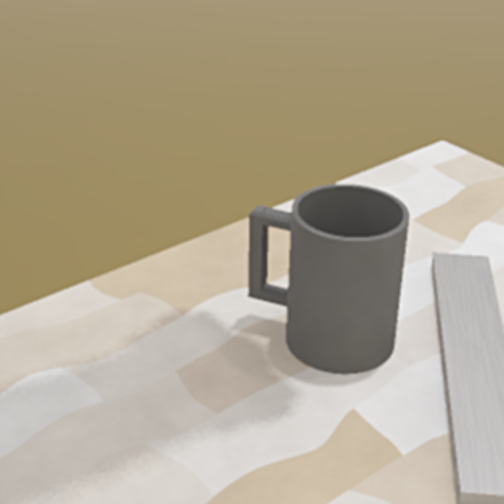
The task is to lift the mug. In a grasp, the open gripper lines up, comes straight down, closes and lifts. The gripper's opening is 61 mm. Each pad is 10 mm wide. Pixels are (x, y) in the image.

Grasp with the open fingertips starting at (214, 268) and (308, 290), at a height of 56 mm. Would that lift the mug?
No
